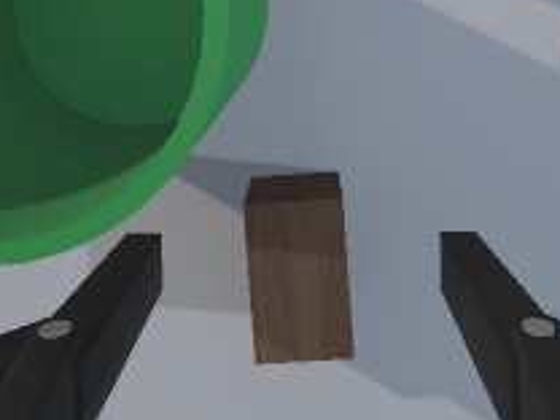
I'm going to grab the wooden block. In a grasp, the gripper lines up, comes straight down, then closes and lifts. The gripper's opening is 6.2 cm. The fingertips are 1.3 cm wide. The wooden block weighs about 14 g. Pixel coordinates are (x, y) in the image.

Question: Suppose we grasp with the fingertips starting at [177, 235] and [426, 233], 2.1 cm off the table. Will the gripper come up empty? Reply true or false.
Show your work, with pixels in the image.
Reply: Way in: clear.
The fingers overlap it by 0.4 cm from their tips.
Width at the pads: 2.4 cm
Once gripped, the pads press on it head-on.
Weight: about 14 g
Center of mass: [299, 261], 1.0 cm horizontally from the middle of where it's gripped
The pads can hold that.
Answer: false
